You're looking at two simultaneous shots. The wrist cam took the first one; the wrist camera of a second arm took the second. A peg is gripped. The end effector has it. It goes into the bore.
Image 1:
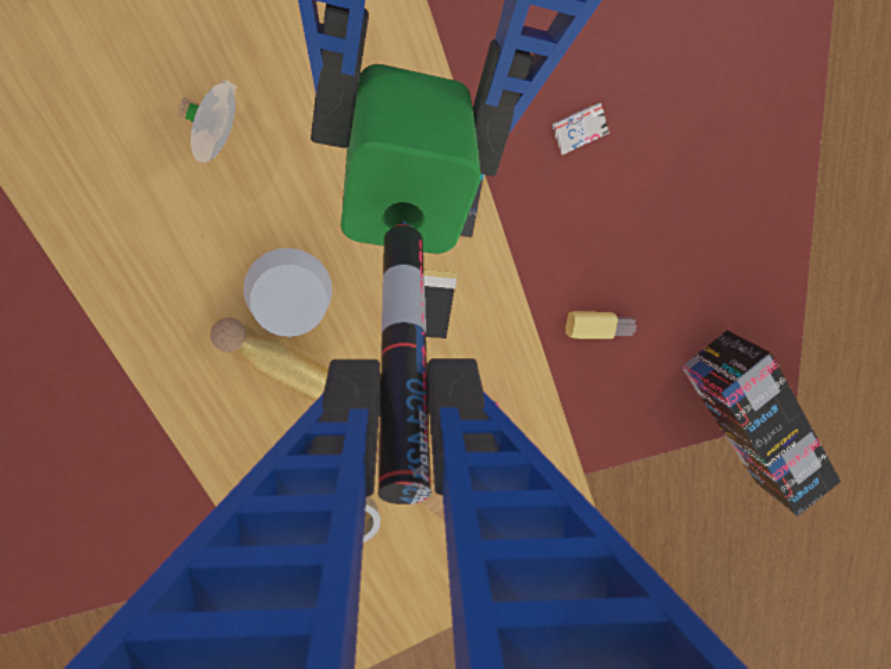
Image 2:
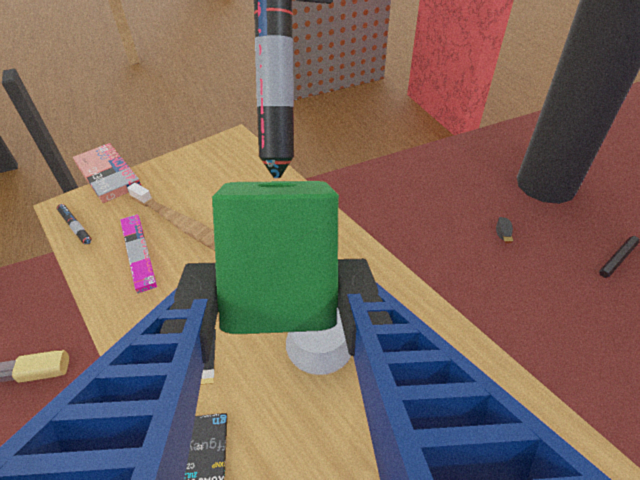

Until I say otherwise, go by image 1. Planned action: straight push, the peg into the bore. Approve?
Yes. It's lined up and straight, so slide it straight in.
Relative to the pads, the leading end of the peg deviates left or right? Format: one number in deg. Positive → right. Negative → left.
0
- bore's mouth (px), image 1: [403, 219]
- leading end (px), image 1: [403, 224]
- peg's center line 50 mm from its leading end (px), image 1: [404, 415]
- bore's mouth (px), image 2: [277, 185]
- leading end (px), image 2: [277, 178]
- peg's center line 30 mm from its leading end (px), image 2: [274, 49]
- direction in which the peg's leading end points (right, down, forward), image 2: [0.00, 0.97, 0.23]
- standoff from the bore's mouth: 1.8 mm
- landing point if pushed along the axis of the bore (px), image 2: [277, 185]
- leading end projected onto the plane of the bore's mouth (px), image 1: [403, 219]
